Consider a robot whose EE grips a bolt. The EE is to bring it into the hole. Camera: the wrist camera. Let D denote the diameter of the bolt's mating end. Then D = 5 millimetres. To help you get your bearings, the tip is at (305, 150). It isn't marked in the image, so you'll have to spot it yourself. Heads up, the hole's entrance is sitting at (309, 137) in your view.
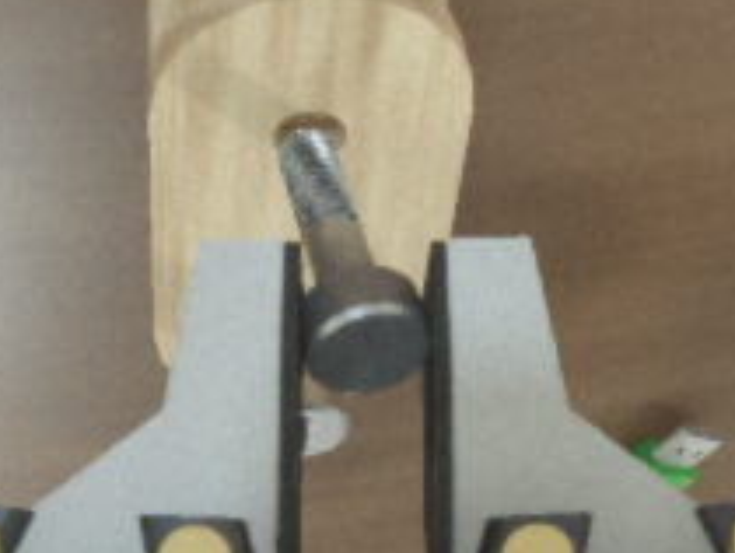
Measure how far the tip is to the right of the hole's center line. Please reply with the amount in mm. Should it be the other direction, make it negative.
-0.5

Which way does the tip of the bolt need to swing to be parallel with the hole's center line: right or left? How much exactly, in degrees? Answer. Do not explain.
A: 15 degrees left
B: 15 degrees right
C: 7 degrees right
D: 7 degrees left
C

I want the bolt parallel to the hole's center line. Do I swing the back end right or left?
left

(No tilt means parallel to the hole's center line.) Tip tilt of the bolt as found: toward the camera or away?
As found, the tip is tilted 8° away from the camera.

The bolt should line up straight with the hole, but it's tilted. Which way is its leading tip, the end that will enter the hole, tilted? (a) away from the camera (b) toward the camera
a

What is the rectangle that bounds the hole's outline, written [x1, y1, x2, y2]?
[272, 111, 346, 162]

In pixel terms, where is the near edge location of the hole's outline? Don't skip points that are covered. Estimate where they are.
(306, 111)

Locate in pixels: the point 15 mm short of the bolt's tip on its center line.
(342, 265)

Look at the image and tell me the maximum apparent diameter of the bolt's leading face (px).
57 px

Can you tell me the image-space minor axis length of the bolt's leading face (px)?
43 px

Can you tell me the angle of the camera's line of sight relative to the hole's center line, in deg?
46 degrees

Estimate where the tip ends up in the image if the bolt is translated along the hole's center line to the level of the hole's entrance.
(303, 138)

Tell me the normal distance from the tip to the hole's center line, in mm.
0.5 mm
